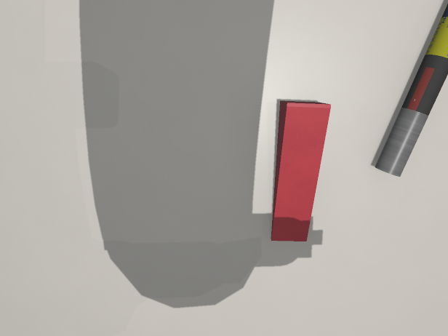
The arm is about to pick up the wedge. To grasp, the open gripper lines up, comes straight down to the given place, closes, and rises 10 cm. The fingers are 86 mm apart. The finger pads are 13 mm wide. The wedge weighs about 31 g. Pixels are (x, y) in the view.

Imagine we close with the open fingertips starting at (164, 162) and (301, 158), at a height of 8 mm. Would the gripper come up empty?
Yes.
